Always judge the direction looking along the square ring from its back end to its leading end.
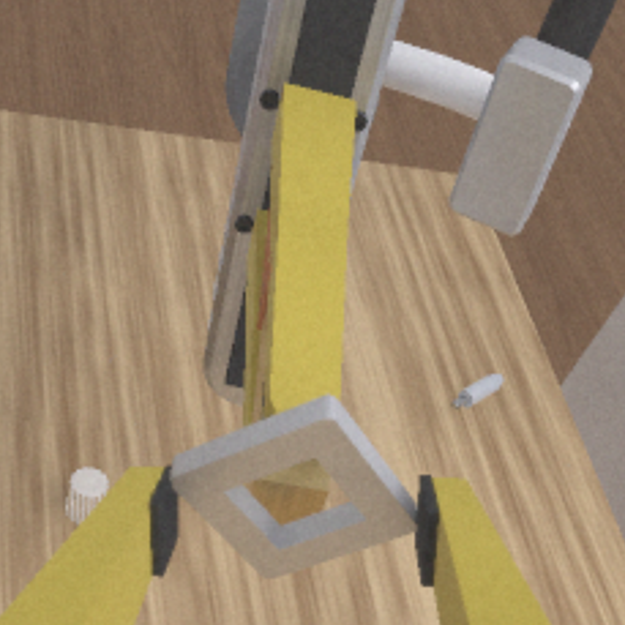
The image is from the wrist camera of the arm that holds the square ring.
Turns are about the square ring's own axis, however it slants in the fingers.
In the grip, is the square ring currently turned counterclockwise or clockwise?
Counterclockwise

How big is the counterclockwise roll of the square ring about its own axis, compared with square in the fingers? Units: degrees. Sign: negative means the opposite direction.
31
